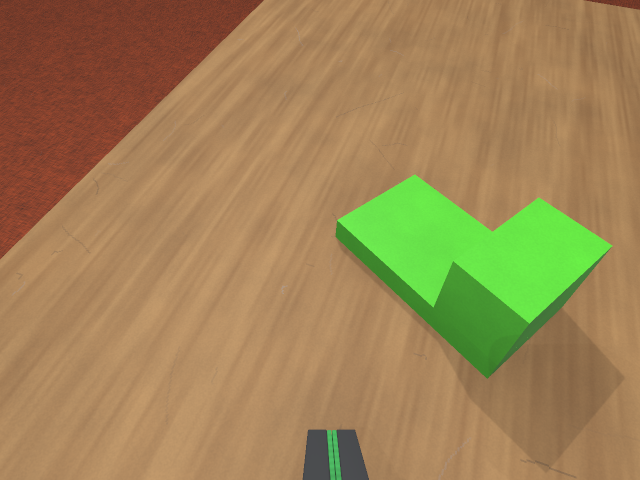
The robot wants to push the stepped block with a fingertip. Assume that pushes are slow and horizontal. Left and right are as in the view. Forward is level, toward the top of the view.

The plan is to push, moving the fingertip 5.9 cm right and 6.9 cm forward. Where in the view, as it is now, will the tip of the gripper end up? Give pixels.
(468, 277)

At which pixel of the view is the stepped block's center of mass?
(477, 269)

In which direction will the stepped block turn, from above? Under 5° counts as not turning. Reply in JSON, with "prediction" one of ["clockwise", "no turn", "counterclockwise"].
{"prediction": "no turn"}
